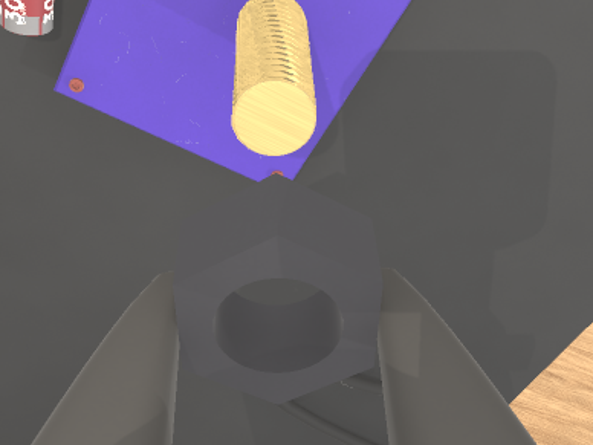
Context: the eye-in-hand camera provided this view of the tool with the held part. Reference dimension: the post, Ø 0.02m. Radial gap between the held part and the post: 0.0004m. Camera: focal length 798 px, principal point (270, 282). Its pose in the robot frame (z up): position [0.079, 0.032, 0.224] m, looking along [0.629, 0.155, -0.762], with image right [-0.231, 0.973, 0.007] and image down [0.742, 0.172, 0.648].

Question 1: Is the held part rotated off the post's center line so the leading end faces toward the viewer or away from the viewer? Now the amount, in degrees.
0 degrees

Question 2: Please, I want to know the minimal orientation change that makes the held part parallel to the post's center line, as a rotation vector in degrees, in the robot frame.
[0, 0, 0]

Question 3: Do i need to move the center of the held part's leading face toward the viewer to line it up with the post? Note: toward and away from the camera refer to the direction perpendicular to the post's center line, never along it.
No

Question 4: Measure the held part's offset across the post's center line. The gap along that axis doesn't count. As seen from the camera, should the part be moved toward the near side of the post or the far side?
far

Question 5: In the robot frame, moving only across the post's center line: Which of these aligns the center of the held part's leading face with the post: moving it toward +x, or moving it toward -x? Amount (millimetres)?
+x, 1.6 mm

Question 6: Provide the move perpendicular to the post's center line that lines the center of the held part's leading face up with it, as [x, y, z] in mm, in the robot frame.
[1.6, 0.5, 0.0]
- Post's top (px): (274, 120)
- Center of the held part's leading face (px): (276, 261)
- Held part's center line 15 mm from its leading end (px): (277, 319)
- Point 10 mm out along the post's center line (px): (274, 143)
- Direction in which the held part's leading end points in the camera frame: [-0.01, -0.65, 0.76]
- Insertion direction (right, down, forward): [-0.01, -0.65, 0.76]
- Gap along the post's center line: 53.1 mm
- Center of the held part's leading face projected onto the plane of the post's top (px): (273, 114)
